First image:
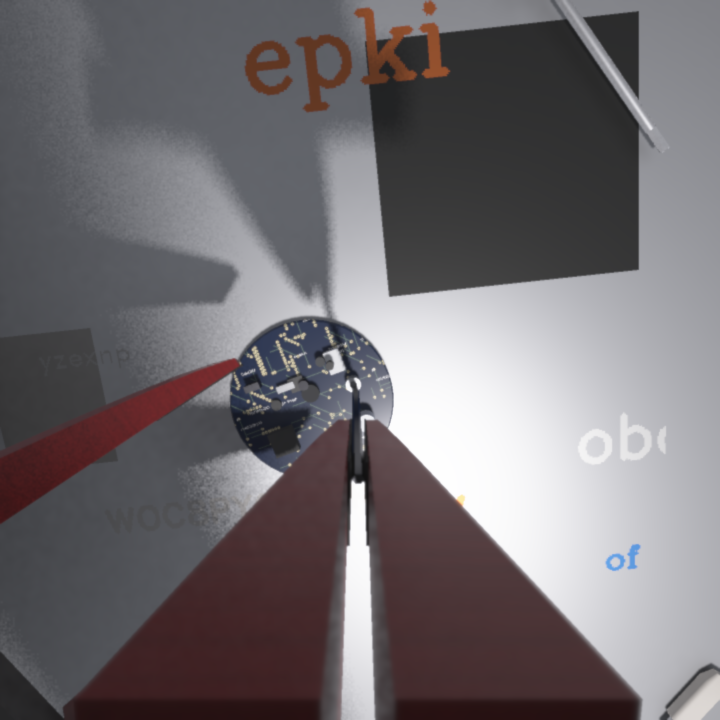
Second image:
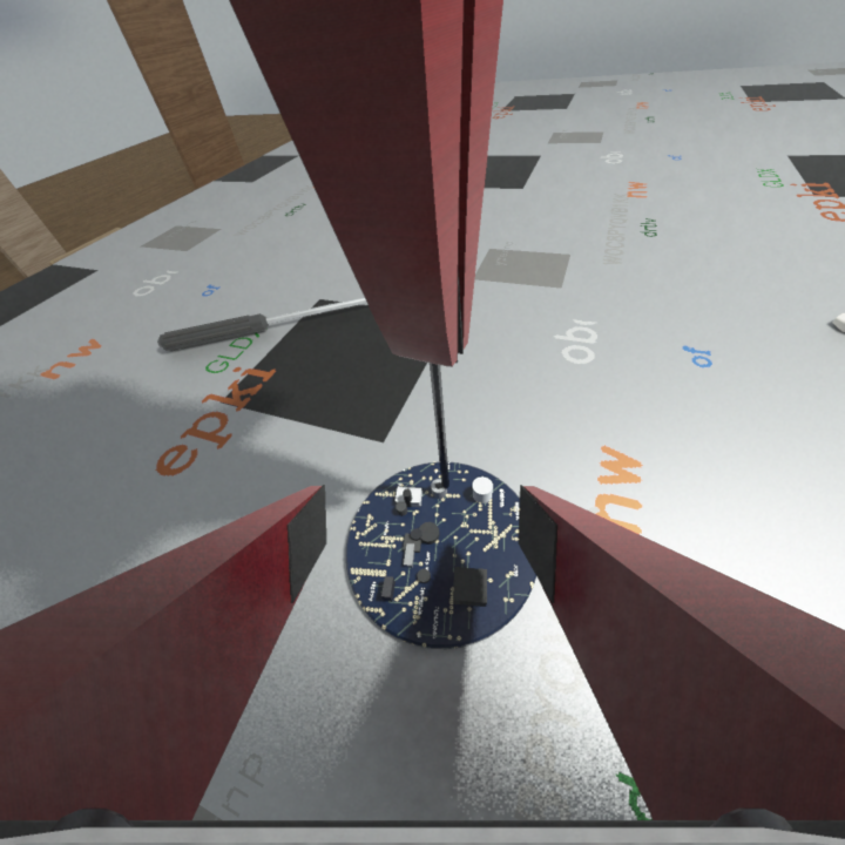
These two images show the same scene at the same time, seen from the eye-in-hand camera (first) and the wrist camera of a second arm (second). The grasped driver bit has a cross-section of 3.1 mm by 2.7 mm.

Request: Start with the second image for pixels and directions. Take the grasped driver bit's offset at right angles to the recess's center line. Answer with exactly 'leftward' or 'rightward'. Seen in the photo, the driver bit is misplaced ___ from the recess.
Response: rightward
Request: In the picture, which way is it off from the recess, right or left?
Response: right
